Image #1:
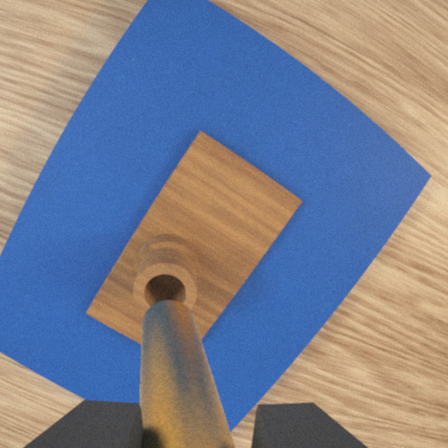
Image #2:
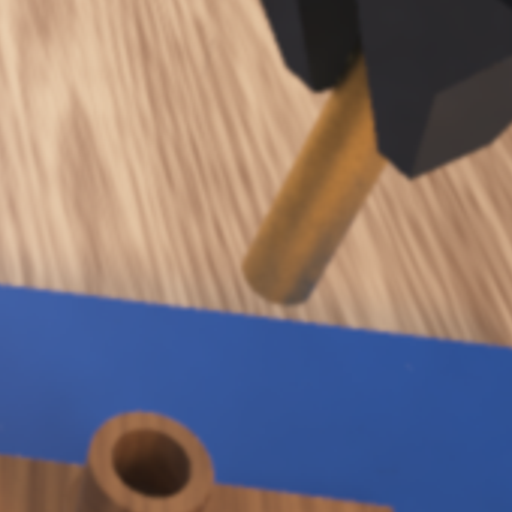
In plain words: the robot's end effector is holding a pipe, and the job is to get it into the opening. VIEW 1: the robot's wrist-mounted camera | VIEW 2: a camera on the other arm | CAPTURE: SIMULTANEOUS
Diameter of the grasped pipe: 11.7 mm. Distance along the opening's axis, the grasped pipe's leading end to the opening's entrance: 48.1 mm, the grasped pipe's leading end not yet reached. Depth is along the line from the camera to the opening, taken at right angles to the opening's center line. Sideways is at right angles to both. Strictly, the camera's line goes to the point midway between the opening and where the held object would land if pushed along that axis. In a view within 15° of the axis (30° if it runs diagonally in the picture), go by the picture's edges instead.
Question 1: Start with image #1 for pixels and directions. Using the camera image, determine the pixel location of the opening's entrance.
[165, 293]

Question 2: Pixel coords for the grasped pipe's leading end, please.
[168, 325]

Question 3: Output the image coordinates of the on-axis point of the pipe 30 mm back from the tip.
[178, 398]

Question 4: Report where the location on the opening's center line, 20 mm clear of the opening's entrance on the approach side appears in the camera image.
[163, 320]

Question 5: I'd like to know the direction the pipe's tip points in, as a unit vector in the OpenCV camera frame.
[-0.11, -0.23, 0.97]

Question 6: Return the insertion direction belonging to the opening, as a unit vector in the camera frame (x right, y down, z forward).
[-0.03, -0.33, 0.94]

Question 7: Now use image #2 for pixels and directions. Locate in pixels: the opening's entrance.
[151, 462]

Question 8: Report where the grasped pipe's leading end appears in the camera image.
[276, 276]

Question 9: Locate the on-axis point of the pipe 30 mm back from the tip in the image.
[345, 153]

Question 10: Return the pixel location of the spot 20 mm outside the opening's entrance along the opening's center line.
[170, 396]

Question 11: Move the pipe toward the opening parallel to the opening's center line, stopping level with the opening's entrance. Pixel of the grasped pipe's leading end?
[220, 447]

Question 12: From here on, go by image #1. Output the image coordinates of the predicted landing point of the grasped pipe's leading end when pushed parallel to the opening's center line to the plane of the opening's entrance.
[172, 256]

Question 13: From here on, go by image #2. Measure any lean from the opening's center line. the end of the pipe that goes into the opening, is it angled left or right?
left

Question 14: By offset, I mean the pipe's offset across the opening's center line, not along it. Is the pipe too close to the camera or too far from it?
Too far

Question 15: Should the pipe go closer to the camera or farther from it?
Closer

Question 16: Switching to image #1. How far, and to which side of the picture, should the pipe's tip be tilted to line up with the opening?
4° to the right
